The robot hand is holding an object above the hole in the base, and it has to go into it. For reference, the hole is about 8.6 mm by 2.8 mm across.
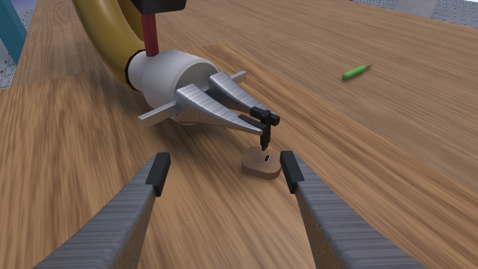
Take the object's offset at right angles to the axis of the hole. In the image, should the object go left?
No
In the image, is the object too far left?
Yes
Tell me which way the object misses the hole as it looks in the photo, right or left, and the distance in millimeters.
Left, 2 millimeters
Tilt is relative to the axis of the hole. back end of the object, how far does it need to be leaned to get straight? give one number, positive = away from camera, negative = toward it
+7°
